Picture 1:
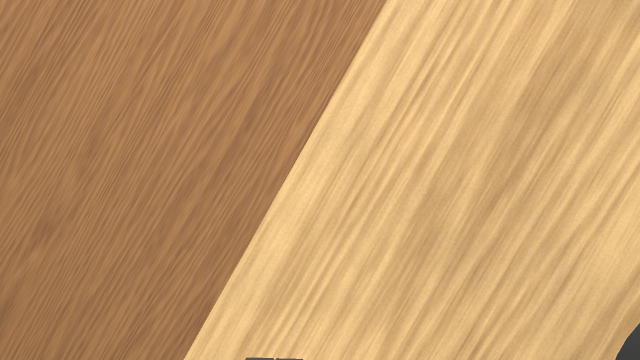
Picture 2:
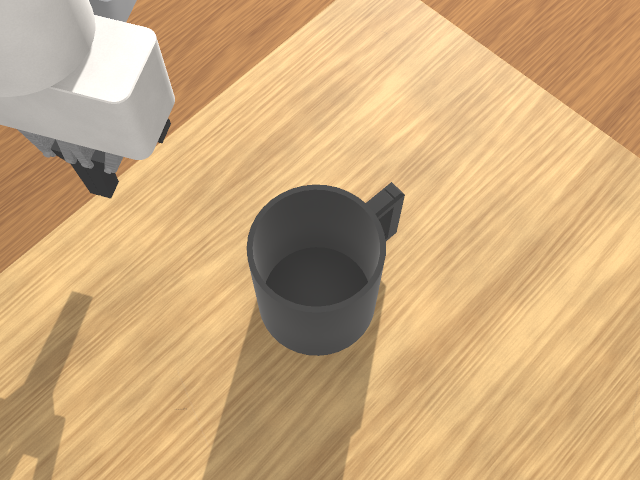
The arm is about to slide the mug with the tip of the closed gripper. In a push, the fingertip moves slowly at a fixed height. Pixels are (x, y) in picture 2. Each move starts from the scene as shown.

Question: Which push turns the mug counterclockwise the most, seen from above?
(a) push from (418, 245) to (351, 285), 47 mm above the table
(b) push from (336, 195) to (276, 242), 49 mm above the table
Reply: (b)
